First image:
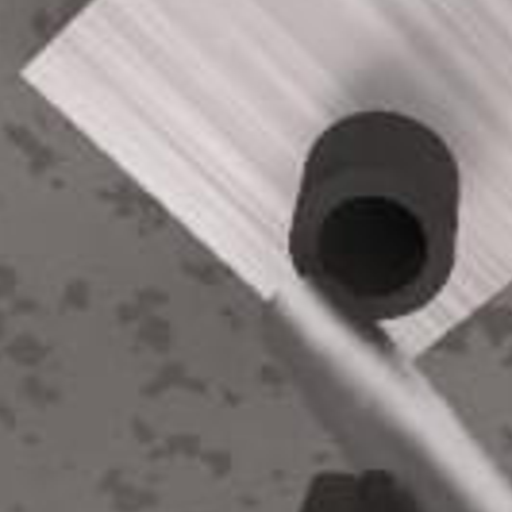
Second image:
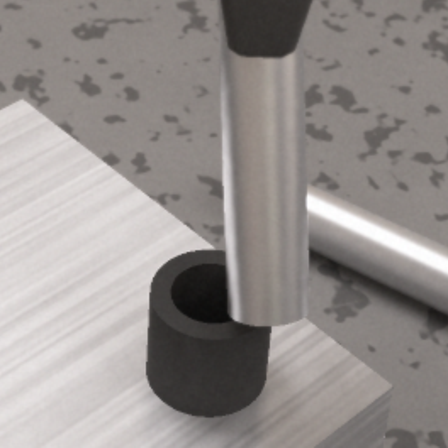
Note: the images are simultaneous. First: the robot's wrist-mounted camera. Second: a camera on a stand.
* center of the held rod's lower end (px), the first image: x=310, y=324
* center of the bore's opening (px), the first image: x=372, y=247
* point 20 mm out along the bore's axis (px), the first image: x=356, y=353
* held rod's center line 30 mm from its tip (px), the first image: x=420, y=466
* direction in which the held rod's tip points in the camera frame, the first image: [-0.40, -0.47, 0.78]
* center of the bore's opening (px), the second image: x=212, y=293
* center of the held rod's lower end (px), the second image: x=268, y=309
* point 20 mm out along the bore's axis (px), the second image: x=221, y=170
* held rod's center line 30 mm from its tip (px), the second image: x=261, y=68
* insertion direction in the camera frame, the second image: [-0.06, 0.84, 0.54]
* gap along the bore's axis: 3 mm
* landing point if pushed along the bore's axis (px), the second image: x=266, y=328
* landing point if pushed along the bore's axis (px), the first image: x=313, y=308
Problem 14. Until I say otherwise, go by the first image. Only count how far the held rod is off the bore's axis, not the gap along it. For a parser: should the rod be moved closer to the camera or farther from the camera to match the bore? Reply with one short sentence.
It should be moved closer to the camera.
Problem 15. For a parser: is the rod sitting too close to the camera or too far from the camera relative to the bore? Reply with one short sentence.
It is too far from the camera.
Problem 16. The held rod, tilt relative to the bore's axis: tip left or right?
left
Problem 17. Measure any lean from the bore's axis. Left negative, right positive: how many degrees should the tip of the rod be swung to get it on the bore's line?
21°
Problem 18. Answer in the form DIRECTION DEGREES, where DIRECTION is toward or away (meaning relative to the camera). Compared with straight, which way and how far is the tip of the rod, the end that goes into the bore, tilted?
away 9
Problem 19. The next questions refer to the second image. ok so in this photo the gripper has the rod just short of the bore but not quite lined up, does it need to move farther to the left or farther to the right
farther to the left
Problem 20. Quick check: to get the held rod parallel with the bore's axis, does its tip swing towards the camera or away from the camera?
away
